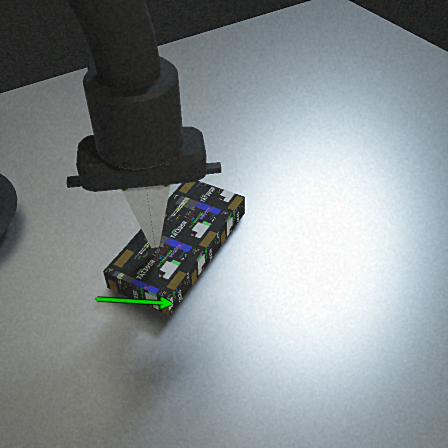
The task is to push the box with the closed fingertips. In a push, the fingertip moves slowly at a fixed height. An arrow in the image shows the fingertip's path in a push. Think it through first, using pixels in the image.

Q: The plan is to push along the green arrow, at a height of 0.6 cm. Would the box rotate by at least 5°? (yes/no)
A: Center of mass: (179, 240)
Path: (97, 298) to (169, 303)
Looking along the push, its line passes 7.5 cm right of the center of mass.
Pushing on the right turns it counterclockwise.
Answer: yes
